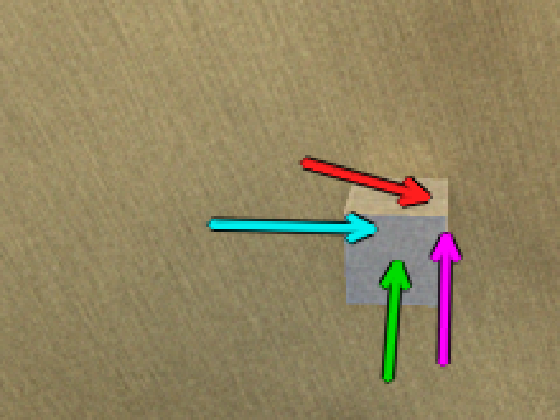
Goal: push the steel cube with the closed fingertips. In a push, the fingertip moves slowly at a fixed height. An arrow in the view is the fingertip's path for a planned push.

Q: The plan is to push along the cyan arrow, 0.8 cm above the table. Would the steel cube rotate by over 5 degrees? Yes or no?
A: No
